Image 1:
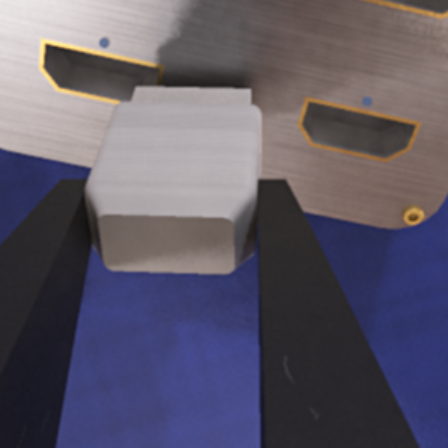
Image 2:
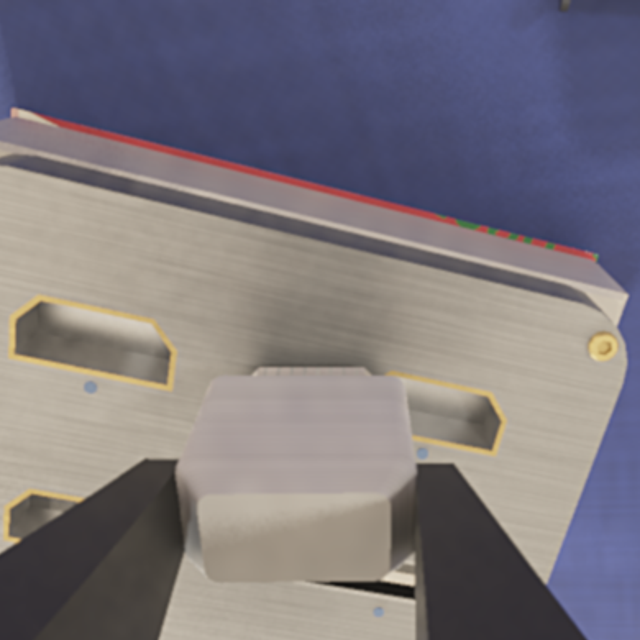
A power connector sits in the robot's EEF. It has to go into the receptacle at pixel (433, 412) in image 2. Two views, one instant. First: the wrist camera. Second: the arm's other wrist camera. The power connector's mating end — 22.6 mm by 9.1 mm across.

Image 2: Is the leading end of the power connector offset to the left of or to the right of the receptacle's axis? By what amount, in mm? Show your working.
Tip at (312, 395), receptacle at (433, 412)
Gap along the axis ≈ 3.8 mm
Pushed straight in, it lands at (313, 386)
Its miss has a component of 118.2 px left
Scale that way ≈ 6.25 px/mm
Offset = 118.2 / 6.25 = 18.9 mm
Answer: 18.9 mm left
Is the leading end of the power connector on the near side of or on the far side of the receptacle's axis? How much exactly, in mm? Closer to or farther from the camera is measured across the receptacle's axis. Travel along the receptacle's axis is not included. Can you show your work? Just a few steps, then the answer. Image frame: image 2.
Image 2: tip at (312, 395), receptacle at (433, 412)
Image 1: tip at (194, 107), receptacle at (100, 76)
Let g be the gap along the axis, d the offset away from image 2's camera, and s the offset to the right in image 2
s ≈ -18.9 mm
In image 2 it looks -6.3 mm out along the axis: 0.4 g + 0.9 d + 0.15 s = -6.3
In image 1 it looks -1.8 mm out along the axis: 0.5 g - 0.76 d + 0.41 s = -1.8
Solving: g = 3.6 mm, d = -5.5 mm
Answer: 5.5 mm to the near side
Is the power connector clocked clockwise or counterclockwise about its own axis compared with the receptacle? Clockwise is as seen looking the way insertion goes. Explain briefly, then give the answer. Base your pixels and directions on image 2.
Across its tip, its midline runs from (238, 395) to (386, 395)
Matched to the receptacle, that would run from (239, 380) to (384, 409)
So it's rolled about 13° counterclockwise
Answer: counterclockwise
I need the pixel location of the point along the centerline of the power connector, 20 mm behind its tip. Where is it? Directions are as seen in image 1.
(183, 163)
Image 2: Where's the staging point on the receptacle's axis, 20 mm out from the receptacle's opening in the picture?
(444, 467)
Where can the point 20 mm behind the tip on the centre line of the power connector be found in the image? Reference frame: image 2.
(306, 450)
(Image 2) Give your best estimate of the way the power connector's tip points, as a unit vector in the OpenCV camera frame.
[-0.07, -0.48, 0.87]
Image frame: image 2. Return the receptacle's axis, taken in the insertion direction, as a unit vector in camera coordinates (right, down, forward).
[-0.07, -0.48, 0.87]
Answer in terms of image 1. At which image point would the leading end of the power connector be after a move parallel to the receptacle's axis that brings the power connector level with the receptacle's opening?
(196, 98)
